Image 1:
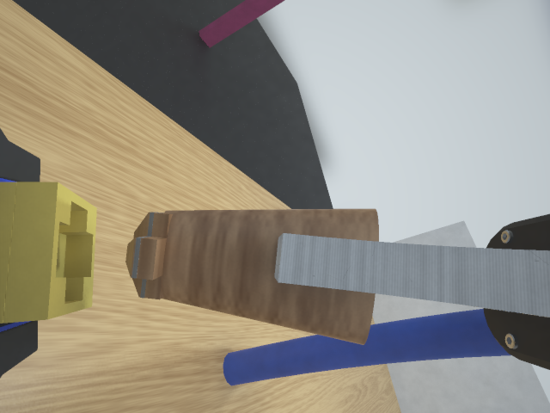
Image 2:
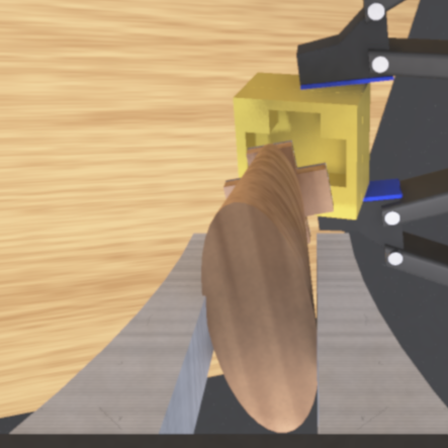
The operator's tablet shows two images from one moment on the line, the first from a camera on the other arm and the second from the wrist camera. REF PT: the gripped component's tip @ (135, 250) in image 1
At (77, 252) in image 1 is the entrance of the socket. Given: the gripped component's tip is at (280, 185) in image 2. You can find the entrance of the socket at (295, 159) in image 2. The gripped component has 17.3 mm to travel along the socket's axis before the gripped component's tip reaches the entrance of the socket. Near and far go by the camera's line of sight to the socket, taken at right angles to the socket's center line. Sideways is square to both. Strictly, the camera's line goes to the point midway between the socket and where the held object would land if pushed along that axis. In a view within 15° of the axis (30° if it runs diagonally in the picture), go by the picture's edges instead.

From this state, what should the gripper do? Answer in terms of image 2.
Tilt the gripped component's rear end 6.8° left and 14.8° away from the camera, pivoting on its tip. Turn it 10.5° clockwise, as seen from its rear end. Then push it straight in.
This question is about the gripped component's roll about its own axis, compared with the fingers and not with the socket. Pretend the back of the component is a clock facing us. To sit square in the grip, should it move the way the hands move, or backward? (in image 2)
It should move the way the hands move, 10.5°.
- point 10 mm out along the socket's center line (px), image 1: (111, 251)
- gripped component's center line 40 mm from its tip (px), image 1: (257, 263)
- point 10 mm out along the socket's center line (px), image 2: (286, 174)
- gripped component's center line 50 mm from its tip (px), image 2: (270, 260)
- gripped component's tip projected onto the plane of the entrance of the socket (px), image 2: (296, 159)
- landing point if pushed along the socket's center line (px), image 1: (76, 253)
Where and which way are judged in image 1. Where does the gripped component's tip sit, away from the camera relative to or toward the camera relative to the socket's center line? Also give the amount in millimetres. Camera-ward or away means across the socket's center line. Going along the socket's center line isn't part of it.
0 mm
